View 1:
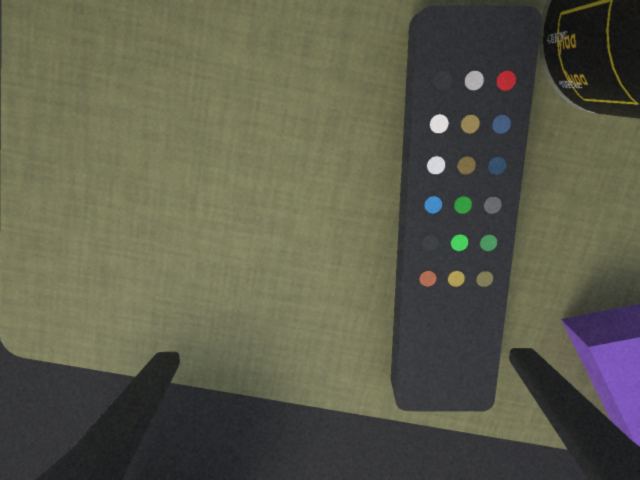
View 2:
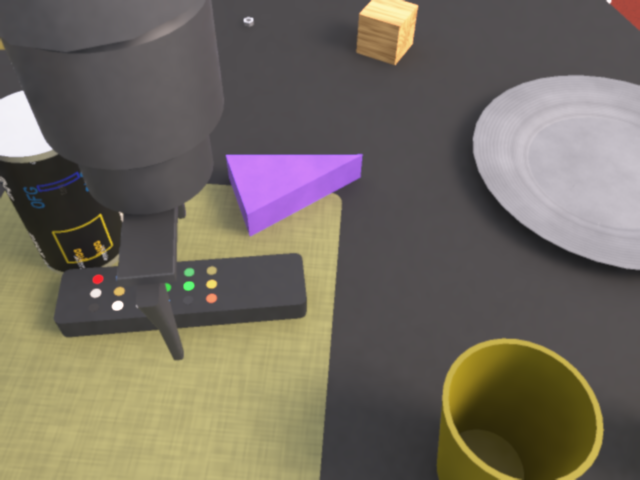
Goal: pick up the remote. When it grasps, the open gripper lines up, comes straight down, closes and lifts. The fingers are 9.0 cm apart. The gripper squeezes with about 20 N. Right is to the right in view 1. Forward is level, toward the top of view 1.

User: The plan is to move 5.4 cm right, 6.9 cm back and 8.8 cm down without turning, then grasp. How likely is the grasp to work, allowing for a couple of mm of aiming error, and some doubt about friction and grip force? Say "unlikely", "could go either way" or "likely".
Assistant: could go either way

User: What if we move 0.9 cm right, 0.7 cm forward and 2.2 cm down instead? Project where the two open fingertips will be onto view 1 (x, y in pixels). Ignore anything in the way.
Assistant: (226, 299) and (516, 296)

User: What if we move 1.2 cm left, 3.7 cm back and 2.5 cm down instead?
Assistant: (172, 415) and (436, 413)

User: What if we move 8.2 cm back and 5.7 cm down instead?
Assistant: (231, 457) and (441, 456)

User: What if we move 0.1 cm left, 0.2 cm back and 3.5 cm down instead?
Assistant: (205, 310) and (470, 307)
